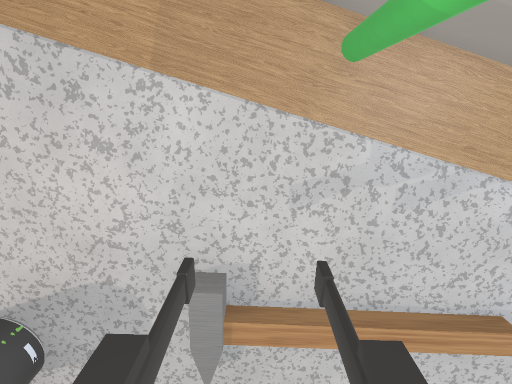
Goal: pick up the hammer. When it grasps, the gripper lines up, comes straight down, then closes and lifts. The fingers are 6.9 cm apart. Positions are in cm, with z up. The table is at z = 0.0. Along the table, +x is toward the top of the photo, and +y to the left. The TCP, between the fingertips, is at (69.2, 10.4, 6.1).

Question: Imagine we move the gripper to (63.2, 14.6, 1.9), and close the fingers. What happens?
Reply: It's held firmly, and lifts cleanly.

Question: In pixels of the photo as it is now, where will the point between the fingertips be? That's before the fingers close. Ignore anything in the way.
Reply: (203, 307)

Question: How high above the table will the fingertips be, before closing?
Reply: 1.9 cm

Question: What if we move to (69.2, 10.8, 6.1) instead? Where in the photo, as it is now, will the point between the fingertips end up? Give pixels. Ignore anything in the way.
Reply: (248, 273)

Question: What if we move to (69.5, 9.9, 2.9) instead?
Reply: (263, 242)

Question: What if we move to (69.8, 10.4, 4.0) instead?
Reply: (255, 247)
